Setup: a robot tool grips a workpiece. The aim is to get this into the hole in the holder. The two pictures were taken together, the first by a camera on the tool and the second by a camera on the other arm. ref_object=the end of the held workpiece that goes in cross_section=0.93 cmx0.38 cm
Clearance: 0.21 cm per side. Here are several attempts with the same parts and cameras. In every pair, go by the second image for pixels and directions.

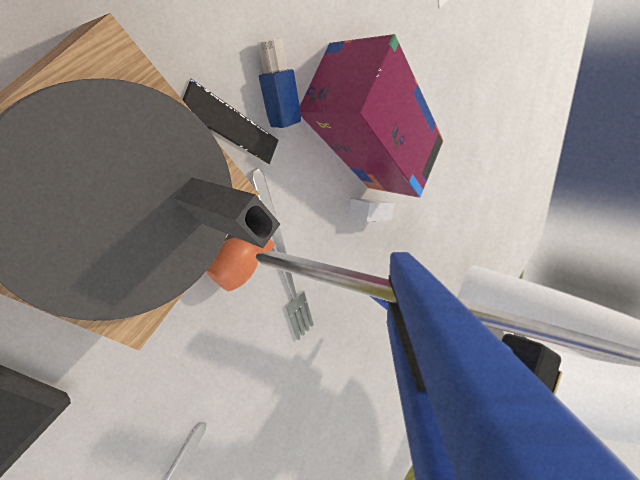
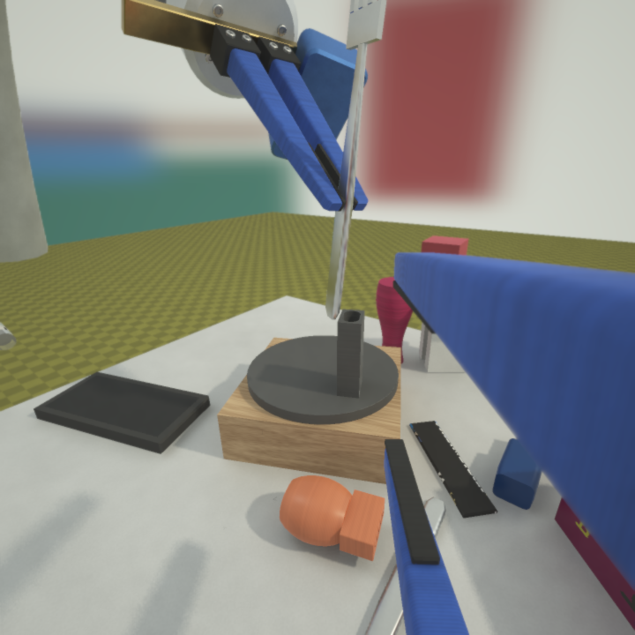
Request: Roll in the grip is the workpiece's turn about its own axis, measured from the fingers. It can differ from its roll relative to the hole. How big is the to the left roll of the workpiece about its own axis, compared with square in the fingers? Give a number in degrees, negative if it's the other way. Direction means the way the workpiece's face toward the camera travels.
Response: 7

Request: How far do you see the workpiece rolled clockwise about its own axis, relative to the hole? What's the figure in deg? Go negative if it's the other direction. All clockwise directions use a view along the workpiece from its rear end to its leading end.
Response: -40

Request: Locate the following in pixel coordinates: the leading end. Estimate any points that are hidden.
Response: [331, 317]

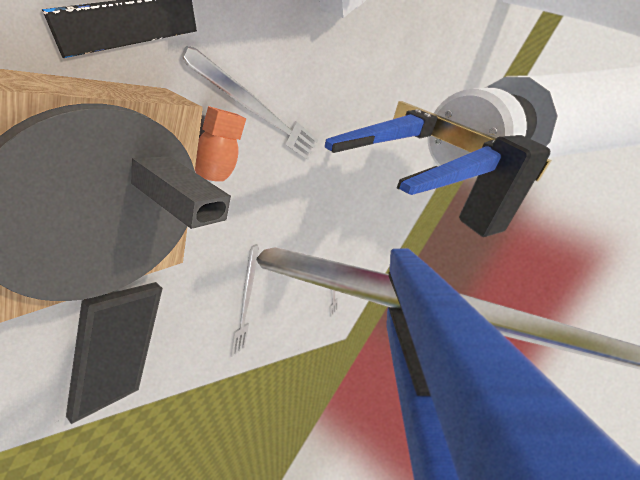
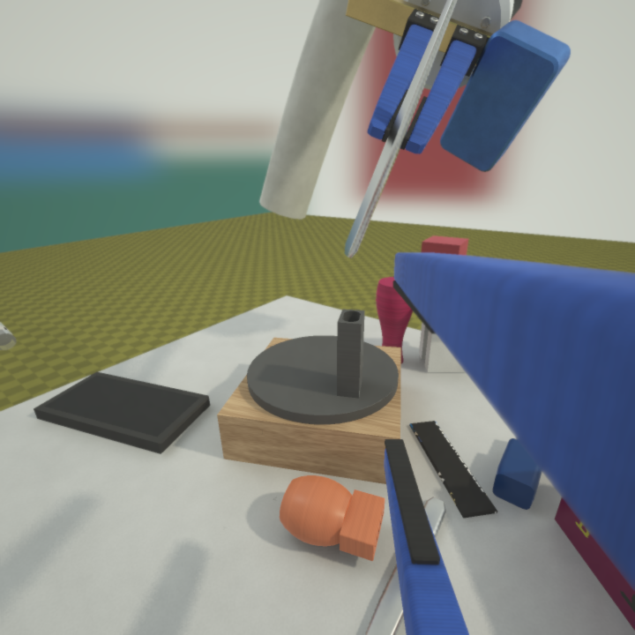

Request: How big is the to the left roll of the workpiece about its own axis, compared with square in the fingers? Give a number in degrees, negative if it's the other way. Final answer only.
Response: -28

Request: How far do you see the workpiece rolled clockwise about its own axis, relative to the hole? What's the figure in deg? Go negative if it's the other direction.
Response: -28

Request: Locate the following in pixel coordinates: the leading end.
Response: [348, 255]

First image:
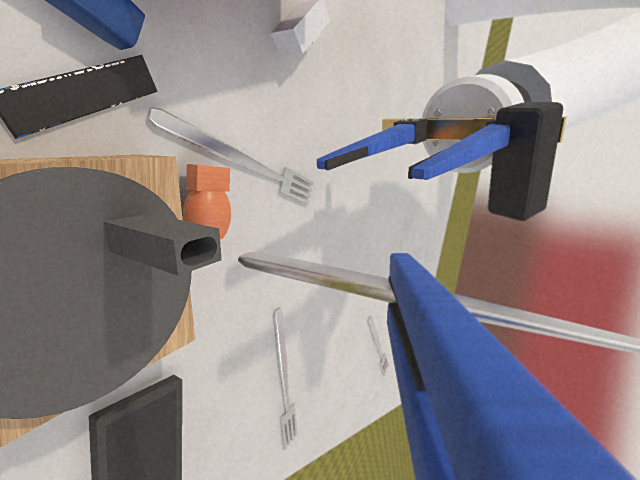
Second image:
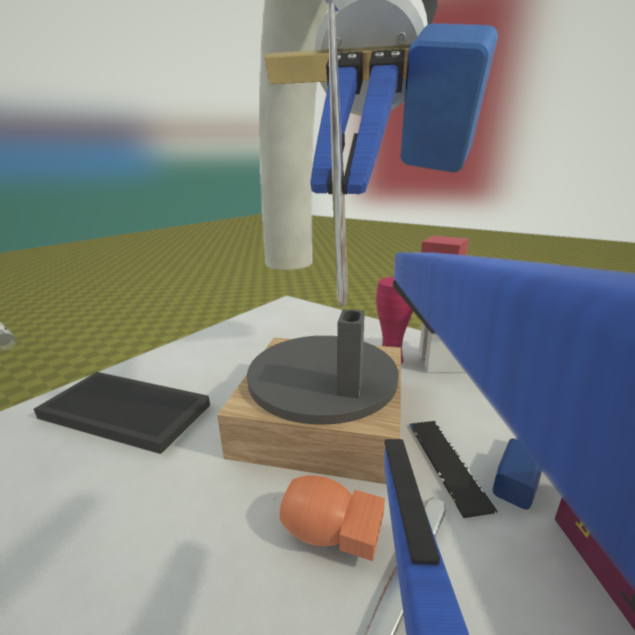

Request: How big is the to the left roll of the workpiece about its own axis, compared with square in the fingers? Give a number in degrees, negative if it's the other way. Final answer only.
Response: 0

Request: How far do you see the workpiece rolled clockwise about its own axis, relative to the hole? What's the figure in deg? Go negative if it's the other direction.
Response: 0

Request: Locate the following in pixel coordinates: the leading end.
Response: [342, 303]
